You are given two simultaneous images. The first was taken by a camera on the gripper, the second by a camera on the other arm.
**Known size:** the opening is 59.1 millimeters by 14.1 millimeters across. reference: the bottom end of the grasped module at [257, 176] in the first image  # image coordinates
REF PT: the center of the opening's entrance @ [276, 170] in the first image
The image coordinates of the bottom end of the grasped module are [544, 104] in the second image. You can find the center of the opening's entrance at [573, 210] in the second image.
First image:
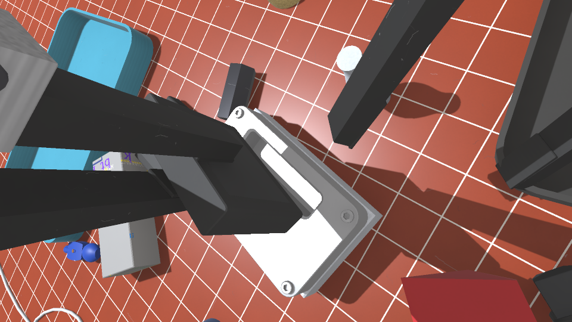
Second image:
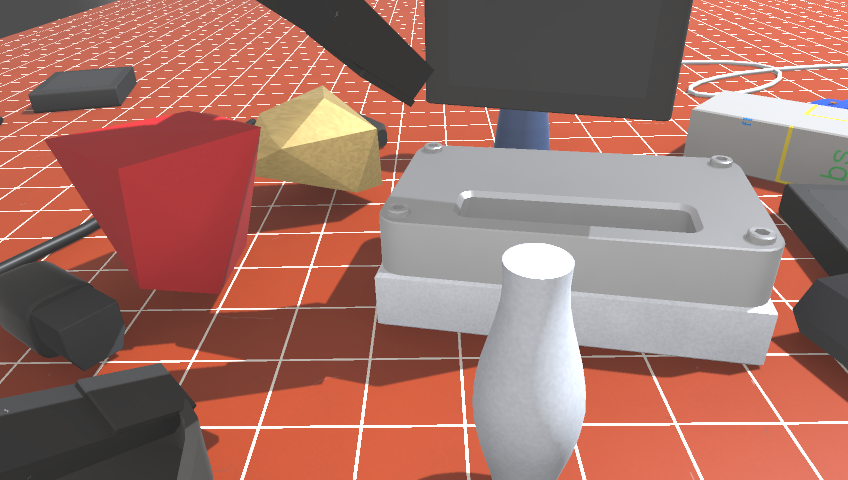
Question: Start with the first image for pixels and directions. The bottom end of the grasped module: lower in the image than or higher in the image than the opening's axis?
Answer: lower
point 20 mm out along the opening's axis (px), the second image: [580, 136]
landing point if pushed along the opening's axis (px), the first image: [287, 181]
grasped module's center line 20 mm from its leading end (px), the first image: [229, 169]
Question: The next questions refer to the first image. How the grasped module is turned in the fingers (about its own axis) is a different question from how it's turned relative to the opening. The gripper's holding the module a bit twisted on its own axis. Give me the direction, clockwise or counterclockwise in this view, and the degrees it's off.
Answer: Clockwise, 5°
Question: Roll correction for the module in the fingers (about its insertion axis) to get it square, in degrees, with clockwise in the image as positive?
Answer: -5°
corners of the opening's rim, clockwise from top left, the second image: [465, 191], [689, 206], [699, 231], [456, 214]
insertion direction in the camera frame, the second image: [0.03, 0.88, 0.47]
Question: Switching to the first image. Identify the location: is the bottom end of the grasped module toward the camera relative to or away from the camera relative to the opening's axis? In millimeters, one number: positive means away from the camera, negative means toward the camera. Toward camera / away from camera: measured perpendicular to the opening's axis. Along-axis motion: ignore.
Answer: -8.1
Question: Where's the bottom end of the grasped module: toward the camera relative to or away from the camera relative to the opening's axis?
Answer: toward
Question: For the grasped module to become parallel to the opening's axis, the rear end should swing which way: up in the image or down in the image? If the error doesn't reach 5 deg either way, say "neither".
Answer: neither
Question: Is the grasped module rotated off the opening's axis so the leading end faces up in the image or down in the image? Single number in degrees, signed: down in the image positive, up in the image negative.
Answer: 1
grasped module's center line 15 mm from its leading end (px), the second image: [549, 41]
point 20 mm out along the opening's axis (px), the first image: [254, 166]
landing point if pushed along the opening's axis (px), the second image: [537, 207]
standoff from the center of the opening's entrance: 27.9 mm
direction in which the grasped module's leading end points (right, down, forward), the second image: [0.03, 0.87, 0.49]
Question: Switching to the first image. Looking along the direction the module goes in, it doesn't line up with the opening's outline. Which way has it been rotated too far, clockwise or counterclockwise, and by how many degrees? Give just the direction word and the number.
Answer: clockwise 6
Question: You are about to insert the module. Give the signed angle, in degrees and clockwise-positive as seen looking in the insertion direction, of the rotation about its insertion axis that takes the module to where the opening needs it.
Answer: -6°
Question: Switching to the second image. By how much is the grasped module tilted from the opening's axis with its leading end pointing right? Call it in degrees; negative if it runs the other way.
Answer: -1
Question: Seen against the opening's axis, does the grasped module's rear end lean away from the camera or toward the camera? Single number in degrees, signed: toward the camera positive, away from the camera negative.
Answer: 1
